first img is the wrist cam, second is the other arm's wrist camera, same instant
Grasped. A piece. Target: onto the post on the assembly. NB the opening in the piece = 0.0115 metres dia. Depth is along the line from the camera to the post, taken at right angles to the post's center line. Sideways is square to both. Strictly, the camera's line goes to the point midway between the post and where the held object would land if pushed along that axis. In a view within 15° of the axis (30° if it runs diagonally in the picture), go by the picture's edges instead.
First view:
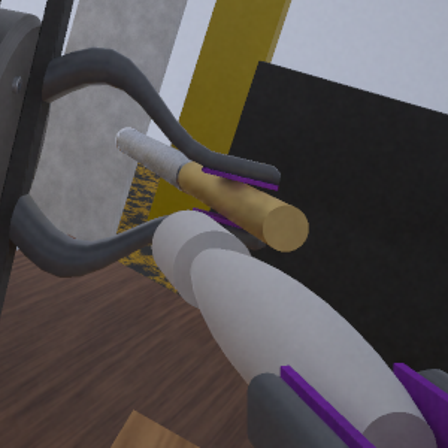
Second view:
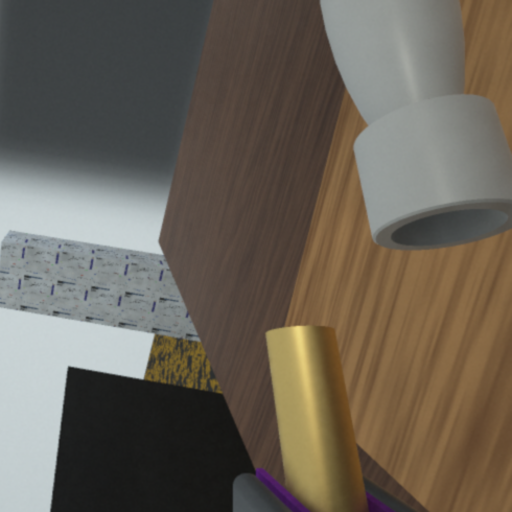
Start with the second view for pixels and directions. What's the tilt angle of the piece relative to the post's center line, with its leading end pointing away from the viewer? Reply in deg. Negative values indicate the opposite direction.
-1
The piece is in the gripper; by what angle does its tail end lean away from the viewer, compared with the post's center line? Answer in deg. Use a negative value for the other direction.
1
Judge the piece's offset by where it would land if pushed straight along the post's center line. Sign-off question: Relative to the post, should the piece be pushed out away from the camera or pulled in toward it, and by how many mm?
Out away from the camera, 15.6 mm
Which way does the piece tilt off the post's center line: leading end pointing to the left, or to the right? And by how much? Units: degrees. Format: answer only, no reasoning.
left, 1 deg
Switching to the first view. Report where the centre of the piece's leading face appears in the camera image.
(187, 245)
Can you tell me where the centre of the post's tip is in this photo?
(285, 228)
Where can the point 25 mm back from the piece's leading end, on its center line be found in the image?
(234, 292)
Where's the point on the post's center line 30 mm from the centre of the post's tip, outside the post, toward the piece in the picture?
(365, 273)
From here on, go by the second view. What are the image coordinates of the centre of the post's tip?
(299, 331)
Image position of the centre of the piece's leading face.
(445, 229)
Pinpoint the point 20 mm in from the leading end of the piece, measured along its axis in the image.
(411, 102)
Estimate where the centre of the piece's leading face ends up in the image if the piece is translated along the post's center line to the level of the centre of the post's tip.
(465, 295)
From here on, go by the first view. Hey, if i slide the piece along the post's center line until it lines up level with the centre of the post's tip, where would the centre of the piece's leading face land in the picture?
(174, 233)
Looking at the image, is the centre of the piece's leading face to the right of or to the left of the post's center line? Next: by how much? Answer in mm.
left, 25.5 mm
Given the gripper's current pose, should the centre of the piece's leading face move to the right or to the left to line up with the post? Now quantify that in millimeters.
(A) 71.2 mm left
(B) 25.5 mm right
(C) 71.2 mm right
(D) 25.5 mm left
B
